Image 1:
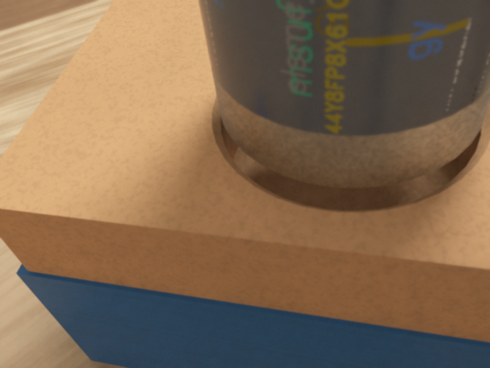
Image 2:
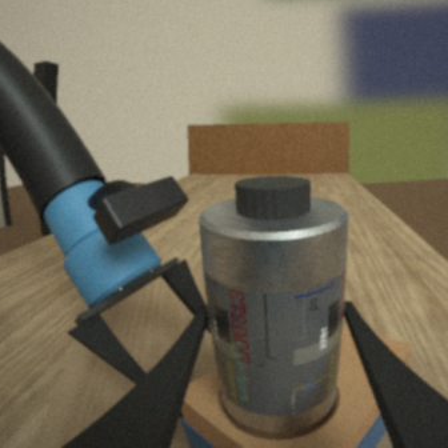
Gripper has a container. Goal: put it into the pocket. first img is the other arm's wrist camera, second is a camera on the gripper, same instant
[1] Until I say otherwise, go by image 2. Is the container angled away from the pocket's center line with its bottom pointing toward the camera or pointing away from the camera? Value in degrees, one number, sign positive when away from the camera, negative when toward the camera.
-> 0

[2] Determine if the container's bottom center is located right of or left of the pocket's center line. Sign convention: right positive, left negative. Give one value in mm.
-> 0.0
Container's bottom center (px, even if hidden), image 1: (346, 95)
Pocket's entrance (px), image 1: (346, 104)
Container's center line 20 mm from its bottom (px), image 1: (350, 23)
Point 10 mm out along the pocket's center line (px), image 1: (347, 71)
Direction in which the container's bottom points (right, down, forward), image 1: [0.11, 0.65, 0.75]
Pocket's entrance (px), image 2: (278, 394)
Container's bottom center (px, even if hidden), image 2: (278, 391)
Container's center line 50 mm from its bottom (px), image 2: (276, 327)
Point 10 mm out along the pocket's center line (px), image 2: (278, 383)
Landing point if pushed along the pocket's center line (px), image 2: (278, 394)
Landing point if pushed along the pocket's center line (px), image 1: (346, 104)
